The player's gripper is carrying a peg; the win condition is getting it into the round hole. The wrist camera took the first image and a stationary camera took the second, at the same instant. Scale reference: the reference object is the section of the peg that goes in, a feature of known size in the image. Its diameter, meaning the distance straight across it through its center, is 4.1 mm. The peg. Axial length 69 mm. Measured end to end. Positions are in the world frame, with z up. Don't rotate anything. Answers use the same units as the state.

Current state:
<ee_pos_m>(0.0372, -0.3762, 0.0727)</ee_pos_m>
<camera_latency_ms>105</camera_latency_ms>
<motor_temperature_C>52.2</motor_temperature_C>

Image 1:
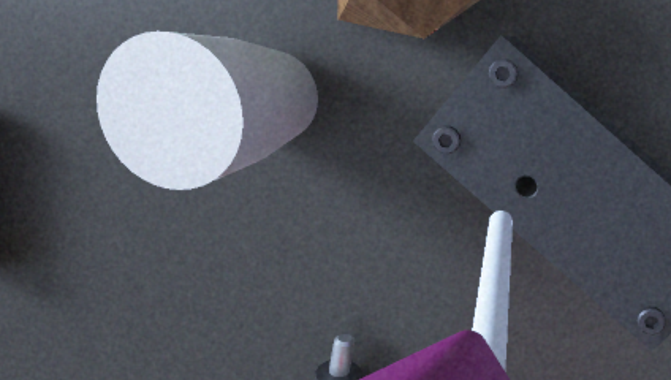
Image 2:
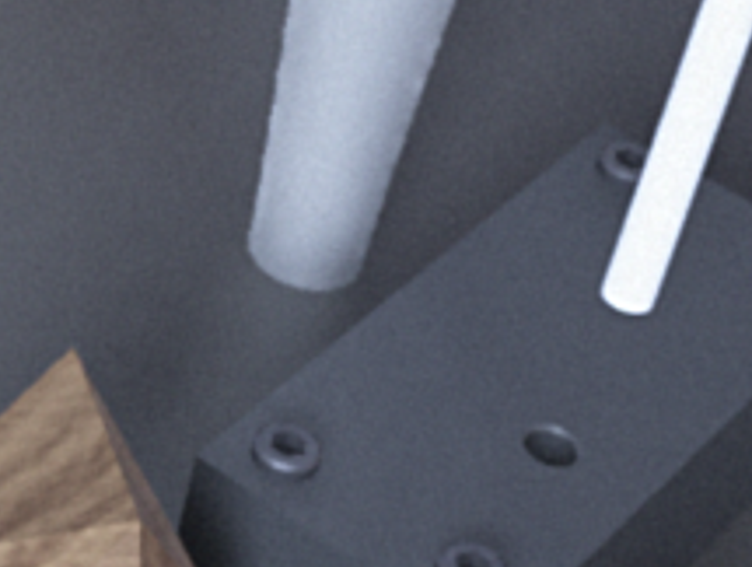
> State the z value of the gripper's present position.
0.0727 m
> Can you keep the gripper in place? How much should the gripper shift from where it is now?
(0.0000, 0.0000, 0.0000)
